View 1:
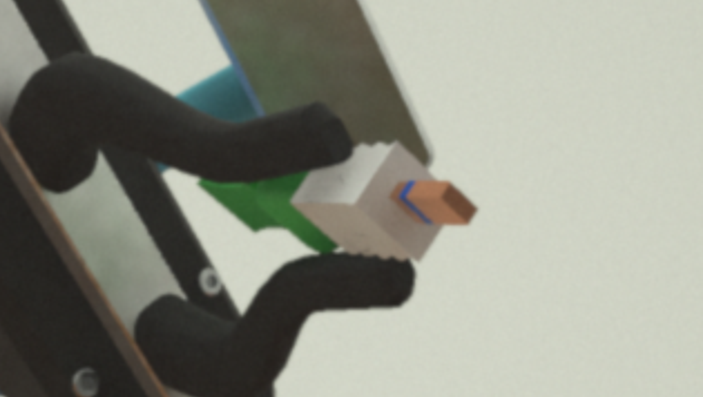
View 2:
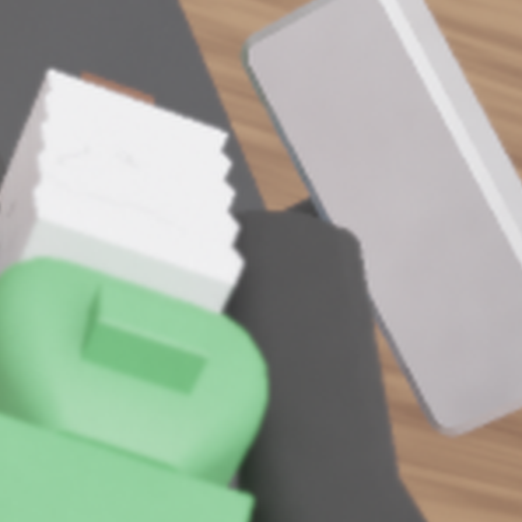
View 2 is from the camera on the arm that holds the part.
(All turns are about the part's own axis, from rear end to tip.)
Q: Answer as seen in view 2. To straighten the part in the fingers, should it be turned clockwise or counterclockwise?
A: counterclockwise
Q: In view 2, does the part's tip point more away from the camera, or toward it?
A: away
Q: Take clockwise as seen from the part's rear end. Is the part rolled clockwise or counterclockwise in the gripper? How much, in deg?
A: clockwise, 21°
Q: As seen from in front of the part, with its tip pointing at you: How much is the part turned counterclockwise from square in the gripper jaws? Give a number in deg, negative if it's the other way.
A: +21
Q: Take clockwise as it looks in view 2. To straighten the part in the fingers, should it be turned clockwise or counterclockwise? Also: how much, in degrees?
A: counterclockwise, 21°
